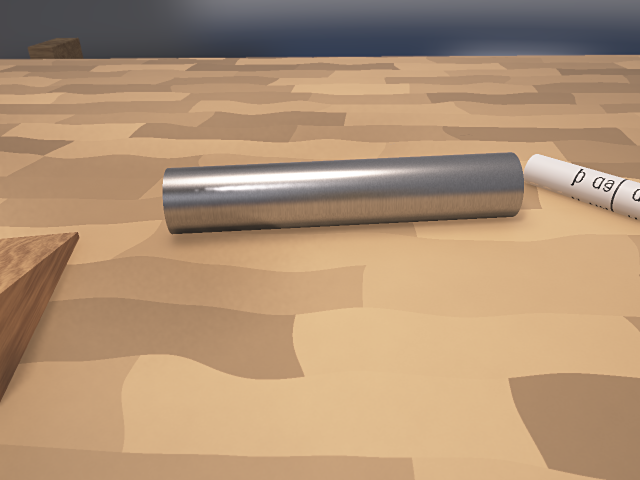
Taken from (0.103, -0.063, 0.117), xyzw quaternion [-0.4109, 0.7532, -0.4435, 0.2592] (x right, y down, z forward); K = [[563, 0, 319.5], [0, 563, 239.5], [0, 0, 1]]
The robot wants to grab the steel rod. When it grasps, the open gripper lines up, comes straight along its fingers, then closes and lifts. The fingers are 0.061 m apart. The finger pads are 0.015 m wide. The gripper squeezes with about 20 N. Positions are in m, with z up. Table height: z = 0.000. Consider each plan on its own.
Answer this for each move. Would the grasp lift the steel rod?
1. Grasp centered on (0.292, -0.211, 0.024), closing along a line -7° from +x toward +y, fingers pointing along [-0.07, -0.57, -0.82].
No
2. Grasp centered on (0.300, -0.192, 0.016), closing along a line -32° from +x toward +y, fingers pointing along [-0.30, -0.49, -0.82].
Yes
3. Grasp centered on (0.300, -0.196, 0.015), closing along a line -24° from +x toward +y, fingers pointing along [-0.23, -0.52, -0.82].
Yes
